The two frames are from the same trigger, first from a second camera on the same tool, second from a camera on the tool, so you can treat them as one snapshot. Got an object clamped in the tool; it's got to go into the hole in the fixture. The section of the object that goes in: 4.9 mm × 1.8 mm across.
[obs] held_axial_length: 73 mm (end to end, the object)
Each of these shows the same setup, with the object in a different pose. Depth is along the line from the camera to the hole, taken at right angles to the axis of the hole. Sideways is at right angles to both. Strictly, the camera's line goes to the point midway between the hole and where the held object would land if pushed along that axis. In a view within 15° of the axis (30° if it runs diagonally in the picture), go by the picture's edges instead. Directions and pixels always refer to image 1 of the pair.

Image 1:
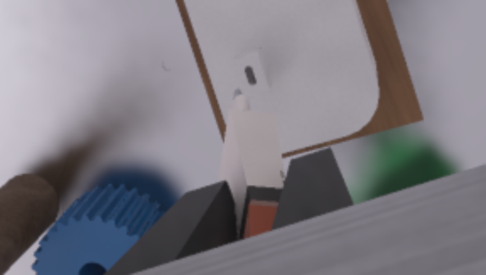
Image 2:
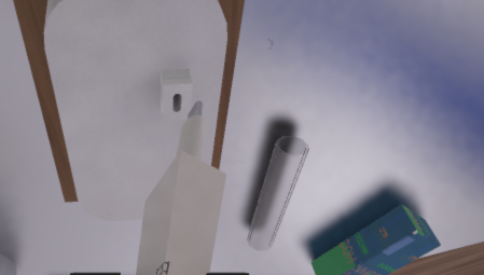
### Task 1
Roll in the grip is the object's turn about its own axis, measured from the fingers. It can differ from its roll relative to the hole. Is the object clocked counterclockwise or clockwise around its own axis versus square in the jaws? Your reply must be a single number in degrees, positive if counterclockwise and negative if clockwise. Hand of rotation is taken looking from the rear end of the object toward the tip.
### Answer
-28

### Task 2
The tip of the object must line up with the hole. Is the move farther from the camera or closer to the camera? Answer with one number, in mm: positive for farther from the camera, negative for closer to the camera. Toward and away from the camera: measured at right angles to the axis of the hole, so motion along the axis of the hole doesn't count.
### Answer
-4.2
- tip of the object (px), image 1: [236, 98]

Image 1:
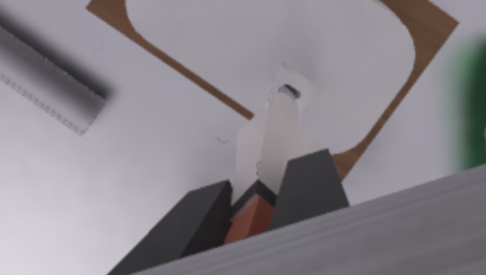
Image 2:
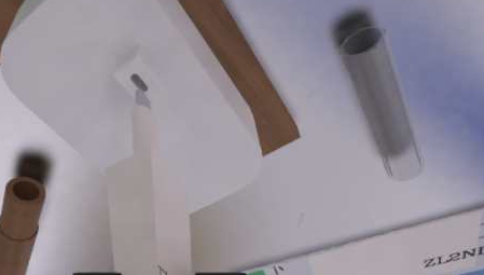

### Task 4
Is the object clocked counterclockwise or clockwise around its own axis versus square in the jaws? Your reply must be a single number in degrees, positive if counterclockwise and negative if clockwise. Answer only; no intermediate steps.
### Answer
30

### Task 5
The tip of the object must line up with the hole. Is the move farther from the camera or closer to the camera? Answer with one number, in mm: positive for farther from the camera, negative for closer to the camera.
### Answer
0.8
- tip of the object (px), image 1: [287, 93]

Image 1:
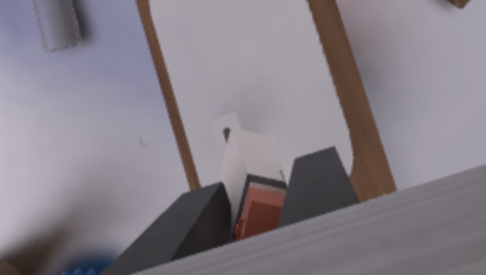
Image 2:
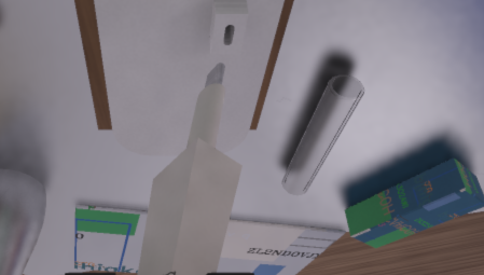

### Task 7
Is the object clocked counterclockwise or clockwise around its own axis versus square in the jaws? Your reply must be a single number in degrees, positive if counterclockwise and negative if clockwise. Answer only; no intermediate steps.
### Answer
-32

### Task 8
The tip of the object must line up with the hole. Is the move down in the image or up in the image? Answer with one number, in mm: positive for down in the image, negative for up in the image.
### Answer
1.0
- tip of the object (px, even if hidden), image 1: [235, 141]

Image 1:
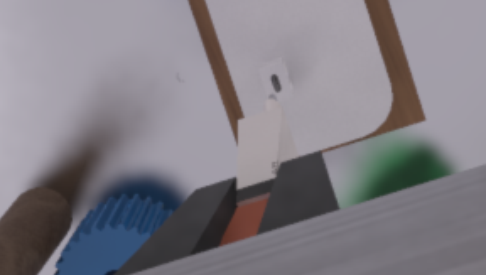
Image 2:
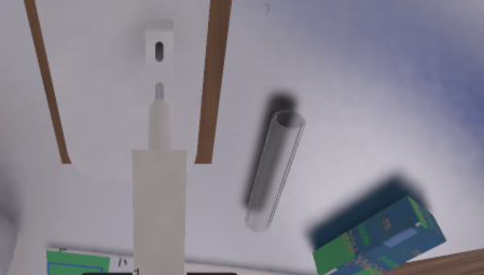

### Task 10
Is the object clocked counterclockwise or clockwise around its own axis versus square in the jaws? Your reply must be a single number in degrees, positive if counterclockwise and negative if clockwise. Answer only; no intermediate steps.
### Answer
0

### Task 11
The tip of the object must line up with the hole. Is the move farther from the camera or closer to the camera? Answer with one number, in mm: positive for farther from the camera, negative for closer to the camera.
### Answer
0.1
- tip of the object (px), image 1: [274, 102]

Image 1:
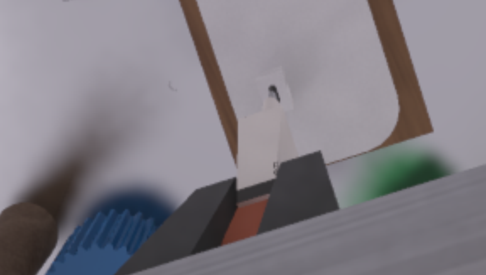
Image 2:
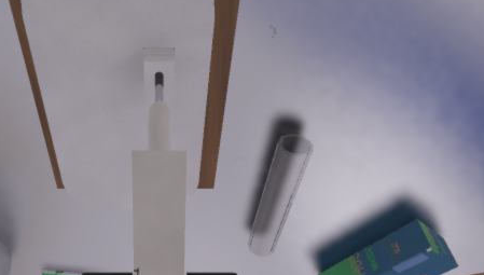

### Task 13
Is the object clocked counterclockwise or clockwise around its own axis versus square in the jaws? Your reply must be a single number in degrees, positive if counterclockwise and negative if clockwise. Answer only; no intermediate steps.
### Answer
0

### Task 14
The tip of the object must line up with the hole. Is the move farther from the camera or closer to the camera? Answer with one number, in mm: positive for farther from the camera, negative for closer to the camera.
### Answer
0.0
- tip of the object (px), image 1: [273, 100]
